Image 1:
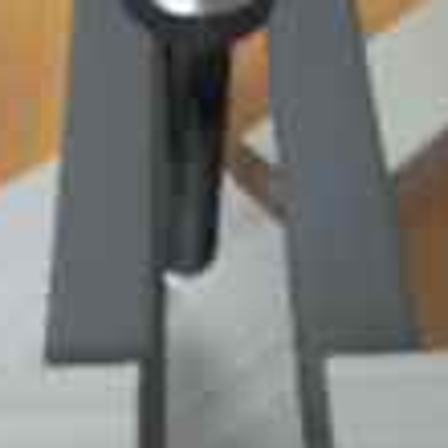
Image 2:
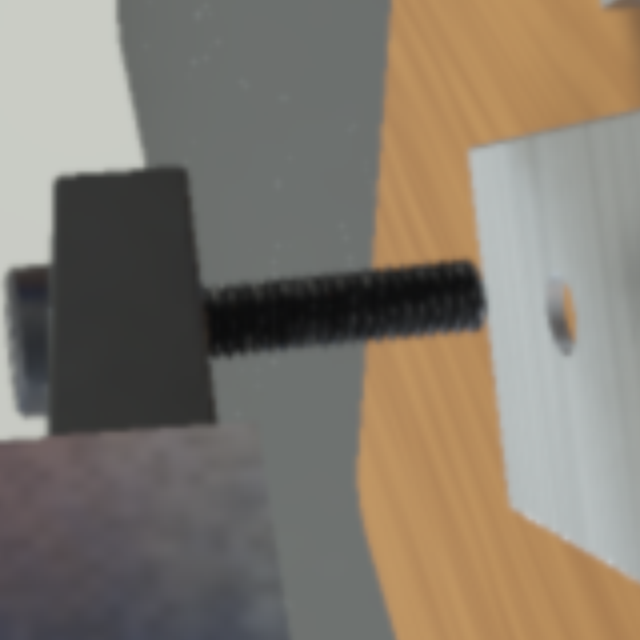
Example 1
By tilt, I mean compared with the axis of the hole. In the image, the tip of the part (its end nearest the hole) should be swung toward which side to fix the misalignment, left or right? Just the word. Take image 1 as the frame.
right

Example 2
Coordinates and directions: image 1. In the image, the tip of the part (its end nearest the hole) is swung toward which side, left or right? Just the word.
left

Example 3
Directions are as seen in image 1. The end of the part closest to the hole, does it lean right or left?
It leans left.

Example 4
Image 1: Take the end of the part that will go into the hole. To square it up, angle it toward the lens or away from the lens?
Toward the lens

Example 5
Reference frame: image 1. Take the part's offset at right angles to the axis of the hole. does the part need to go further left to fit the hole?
yes
